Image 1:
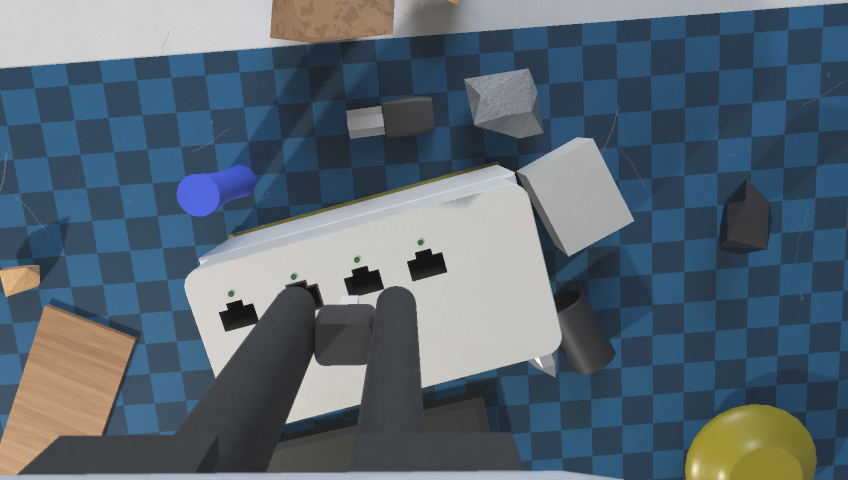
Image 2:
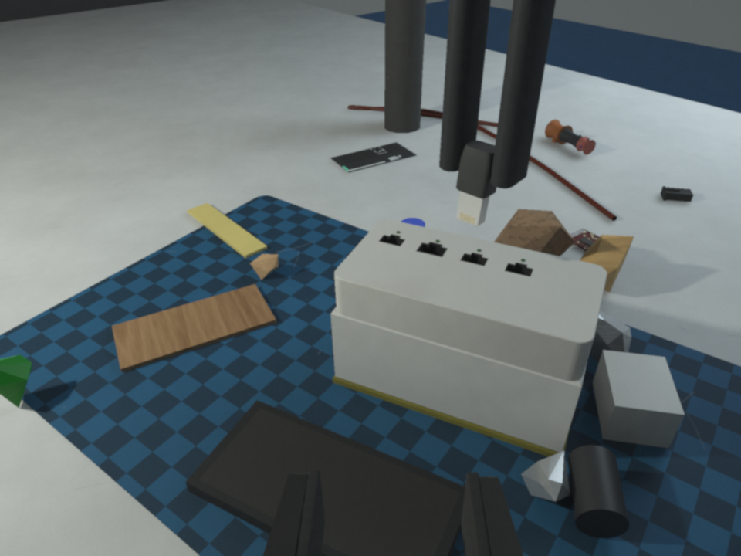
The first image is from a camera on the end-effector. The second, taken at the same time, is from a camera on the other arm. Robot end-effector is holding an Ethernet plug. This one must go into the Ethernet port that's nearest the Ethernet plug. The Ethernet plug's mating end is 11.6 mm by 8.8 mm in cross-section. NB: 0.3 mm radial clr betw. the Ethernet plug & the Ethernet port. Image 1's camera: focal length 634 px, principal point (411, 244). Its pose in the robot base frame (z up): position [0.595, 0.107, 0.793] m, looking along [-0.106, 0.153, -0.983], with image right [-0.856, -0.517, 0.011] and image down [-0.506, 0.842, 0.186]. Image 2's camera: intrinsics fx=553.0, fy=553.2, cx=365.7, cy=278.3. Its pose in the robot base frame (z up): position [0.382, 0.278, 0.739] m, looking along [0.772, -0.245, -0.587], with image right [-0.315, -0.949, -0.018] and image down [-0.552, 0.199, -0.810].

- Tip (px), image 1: (350, 313)
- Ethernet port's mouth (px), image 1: (364, 283)
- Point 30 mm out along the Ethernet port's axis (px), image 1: (357, 309)
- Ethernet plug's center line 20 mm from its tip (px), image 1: (346, 329)
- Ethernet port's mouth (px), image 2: (474, 259)
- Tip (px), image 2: (470, 220)
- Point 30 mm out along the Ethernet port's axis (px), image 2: (480, 205)
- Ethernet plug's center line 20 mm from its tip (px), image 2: (477, 180)
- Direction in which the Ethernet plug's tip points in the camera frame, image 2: [-0.06, 0.83, 0.55]
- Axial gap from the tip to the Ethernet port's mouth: 23 mm
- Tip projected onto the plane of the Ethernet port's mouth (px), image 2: (465, 260)
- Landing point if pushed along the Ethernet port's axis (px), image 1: (356, 293)

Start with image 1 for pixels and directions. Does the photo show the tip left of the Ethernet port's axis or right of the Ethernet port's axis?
Left

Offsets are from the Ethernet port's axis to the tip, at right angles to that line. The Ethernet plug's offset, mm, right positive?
-2 mm

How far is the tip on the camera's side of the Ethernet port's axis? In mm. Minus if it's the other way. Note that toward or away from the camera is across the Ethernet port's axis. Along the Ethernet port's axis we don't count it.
-4

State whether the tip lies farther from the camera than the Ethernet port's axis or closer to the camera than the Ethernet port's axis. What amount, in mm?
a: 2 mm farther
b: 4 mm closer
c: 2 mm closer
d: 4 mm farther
d

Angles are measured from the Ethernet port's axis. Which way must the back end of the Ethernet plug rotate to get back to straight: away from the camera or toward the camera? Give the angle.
Away from the camera, 5°

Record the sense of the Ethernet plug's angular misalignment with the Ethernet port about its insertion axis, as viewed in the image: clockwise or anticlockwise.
clockwise

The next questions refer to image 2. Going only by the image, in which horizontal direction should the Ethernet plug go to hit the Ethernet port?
Rightward

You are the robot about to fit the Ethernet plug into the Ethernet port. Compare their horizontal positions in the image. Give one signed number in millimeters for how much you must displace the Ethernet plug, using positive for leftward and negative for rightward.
-4 mm
